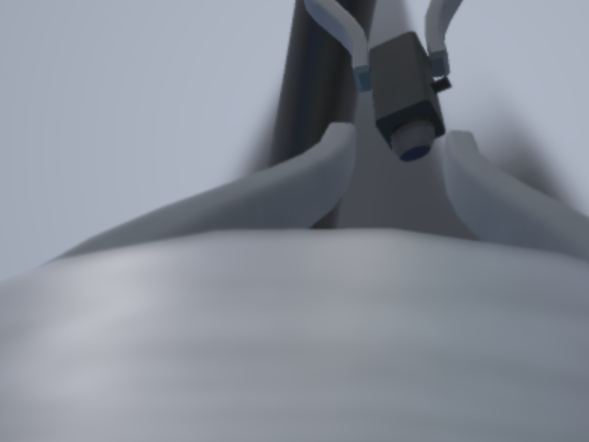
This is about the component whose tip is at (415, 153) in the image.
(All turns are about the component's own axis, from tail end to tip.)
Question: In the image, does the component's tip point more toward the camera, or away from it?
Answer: Toward
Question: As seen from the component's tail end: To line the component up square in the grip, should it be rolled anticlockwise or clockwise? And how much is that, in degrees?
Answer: Anticlockwise, 15 degrees
